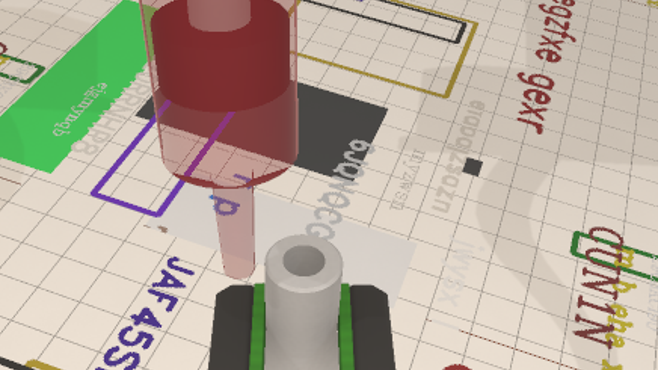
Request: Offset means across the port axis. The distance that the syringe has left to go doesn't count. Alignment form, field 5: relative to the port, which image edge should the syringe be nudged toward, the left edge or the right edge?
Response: Right edge
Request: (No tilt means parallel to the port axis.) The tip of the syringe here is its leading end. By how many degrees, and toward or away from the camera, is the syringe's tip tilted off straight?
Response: 8 degrees, toward the camera.
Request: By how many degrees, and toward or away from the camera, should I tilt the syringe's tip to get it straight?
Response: 8 degrees, away from the camera.
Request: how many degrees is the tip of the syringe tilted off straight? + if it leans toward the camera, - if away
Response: +8°
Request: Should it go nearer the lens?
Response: No
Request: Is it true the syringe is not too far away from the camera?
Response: Yes
